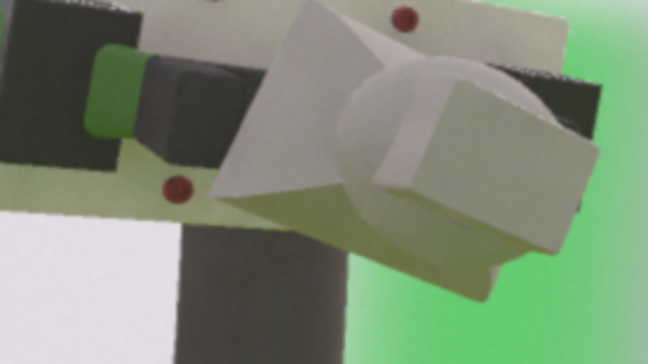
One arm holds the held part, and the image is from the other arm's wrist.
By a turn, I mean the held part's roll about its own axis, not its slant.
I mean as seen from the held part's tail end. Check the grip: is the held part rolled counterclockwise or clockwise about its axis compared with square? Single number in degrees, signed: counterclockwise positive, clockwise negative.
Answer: 17.6

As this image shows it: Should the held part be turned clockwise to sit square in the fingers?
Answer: no

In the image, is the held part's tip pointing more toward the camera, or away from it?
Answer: toward
